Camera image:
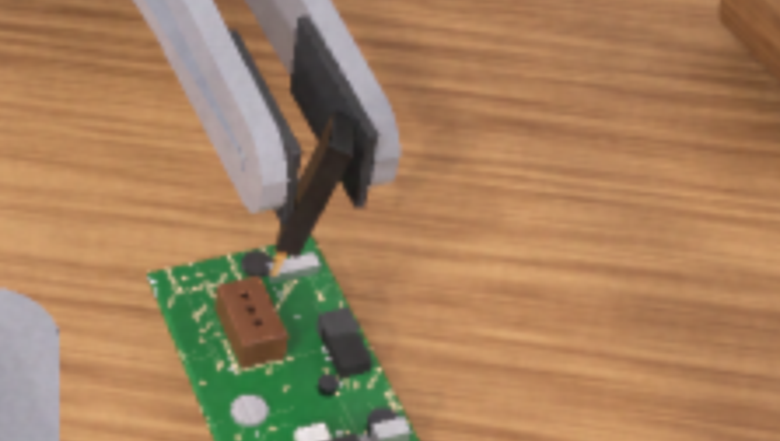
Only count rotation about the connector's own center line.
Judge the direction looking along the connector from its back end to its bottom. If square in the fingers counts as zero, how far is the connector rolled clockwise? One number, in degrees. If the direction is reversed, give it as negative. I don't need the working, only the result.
30

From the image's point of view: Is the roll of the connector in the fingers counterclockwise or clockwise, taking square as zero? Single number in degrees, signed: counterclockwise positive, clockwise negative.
-30

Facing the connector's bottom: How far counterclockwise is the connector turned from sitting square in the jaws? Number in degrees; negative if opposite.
30
